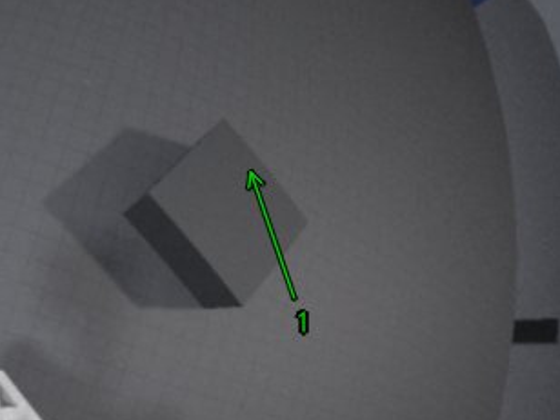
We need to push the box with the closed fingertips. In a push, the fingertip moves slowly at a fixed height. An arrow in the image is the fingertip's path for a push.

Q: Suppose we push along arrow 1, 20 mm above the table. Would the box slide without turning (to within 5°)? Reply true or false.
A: false
